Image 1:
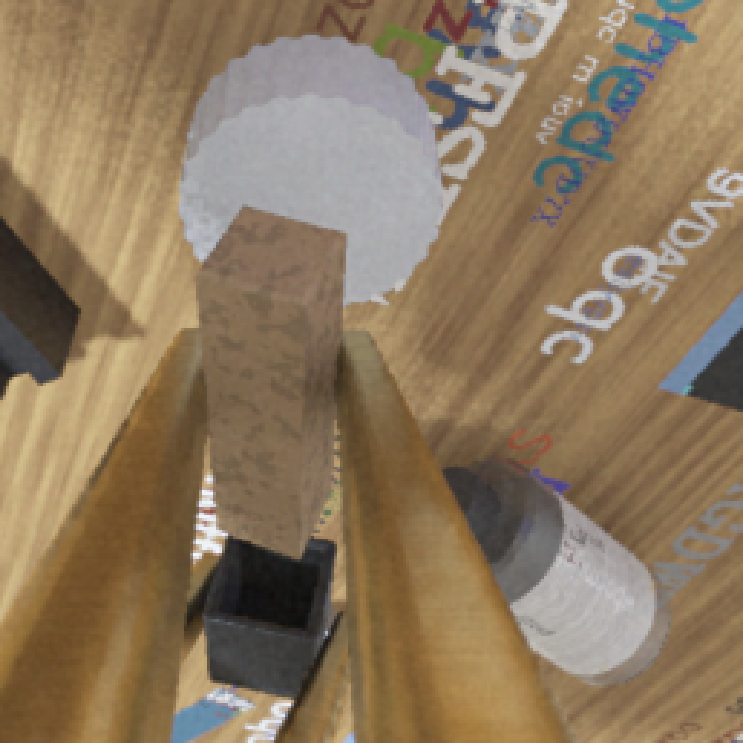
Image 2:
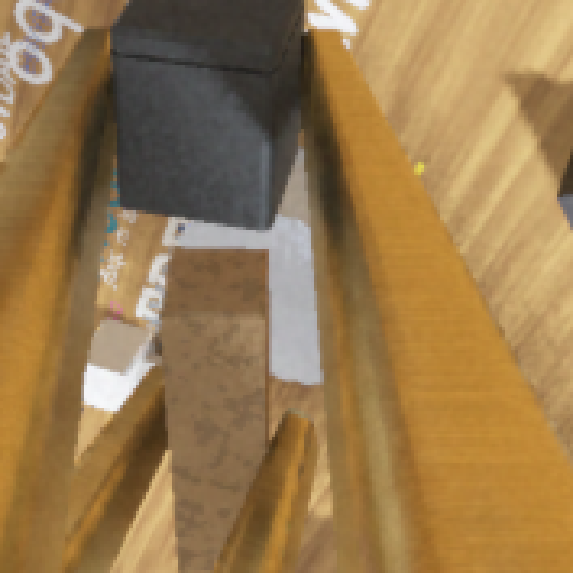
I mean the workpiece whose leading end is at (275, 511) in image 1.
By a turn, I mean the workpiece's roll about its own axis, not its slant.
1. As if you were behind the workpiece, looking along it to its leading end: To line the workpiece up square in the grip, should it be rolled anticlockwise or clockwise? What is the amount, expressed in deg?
Anticlockwise, 22°
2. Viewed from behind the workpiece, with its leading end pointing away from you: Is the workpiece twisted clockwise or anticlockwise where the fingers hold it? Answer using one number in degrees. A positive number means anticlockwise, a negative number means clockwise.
-22
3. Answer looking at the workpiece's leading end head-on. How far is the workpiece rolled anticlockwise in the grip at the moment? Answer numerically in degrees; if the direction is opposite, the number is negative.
22
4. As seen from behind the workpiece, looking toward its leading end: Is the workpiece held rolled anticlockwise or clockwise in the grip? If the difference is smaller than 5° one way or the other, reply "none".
Clockwise
